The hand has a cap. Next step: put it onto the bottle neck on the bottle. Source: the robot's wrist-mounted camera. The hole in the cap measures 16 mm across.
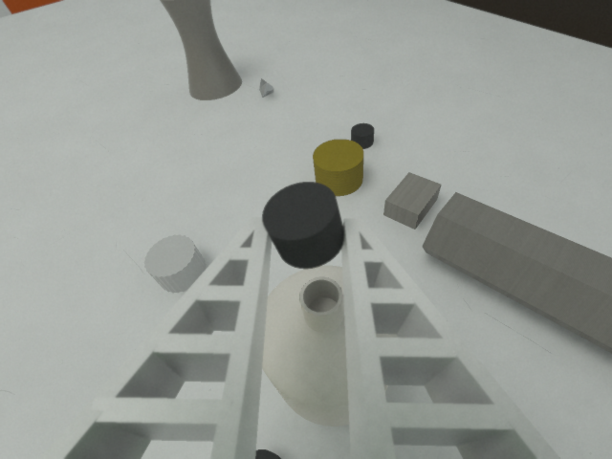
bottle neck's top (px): (320, 295)
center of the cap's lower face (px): (310, 239)
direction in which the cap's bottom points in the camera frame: [0.25, 0.61, 0.76]
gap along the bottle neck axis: 32 mm
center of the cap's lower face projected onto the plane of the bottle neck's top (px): (319, 295)
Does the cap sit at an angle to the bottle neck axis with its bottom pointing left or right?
right
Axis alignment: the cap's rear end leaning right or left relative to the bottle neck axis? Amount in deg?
left, 8°
